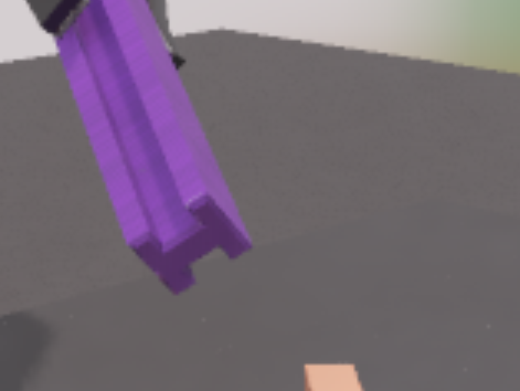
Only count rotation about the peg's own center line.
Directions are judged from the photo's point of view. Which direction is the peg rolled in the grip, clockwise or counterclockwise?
clockwise

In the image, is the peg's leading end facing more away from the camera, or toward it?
toward
